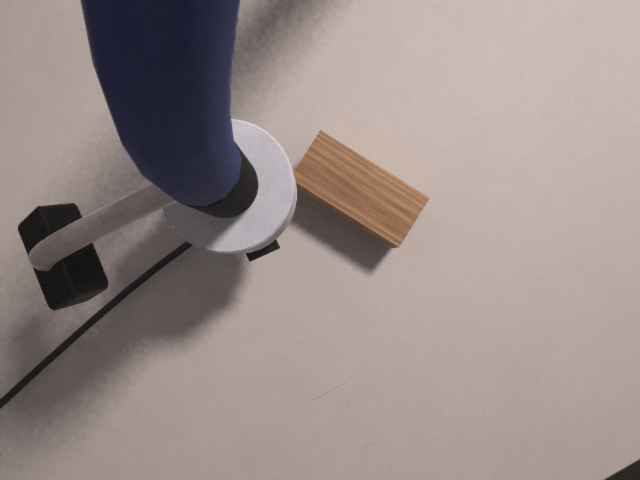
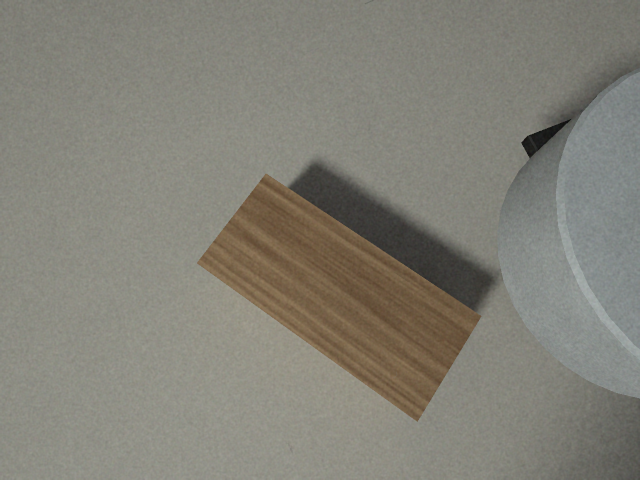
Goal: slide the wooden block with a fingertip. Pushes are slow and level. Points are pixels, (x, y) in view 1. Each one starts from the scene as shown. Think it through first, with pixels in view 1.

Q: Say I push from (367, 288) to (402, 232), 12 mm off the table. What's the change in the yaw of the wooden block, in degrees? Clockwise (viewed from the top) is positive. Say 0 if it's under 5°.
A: Center of mass: (357, 191)
Looking along the push, its line passes 49 mm right of the center of mass.
Pushing on the right turns it counterclockwise.
Answer: -24

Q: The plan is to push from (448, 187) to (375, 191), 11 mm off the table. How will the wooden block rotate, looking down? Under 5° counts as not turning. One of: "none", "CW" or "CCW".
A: Center of mass: (357, 191)
The line of the push goes through the center of mass.
The fingertip meets that side 54° from head-on, so it slides along it, and the force ends up left of the center of mass.
That turns it clockwise.
Answer: CW
